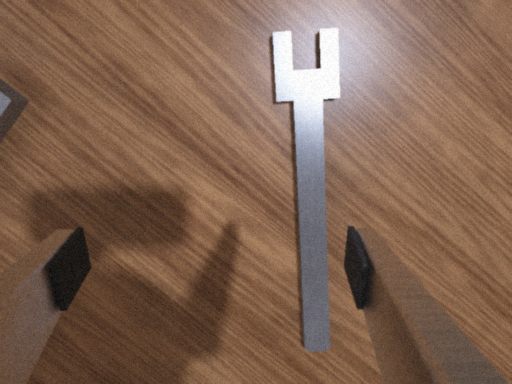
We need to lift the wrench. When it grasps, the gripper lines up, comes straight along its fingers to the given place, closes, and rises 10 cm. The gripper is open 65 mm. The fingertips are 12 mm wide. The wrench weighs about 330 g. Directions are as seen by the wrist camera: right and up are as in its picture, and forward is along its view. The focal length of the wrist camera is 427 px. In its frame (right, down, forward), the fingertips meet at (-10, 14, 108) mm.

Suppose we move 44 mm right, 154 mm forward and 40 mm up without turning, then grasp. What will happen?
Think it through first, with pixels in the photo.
Open fingertips: (259, 149) and (365, 149)
Their height above the table: 13 mm
Way in: clear.
Between the pads: nothing. They close 2 mm short of it.
Answer: The fingers miss it, and close on air.
